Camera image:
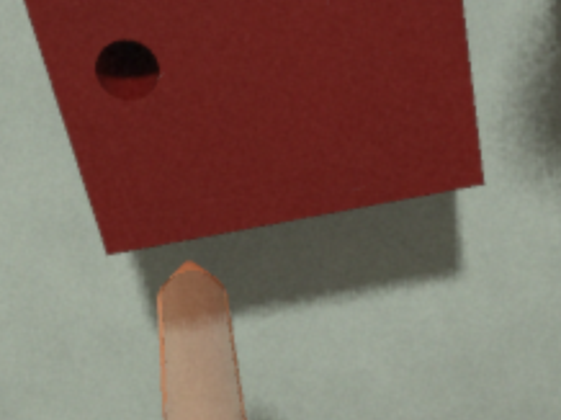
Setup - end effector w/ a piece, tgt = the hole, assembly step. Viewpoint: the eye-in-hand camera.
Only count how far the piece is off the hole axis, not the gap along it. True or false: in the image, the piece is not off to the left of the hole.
True
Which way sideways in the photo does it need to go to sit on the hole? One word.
left
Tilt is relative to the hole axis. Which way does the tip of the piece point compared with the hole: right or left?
Left
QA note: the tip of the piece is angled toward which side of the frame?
Left
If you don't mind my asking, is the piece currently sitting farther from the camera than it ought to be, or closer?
farther
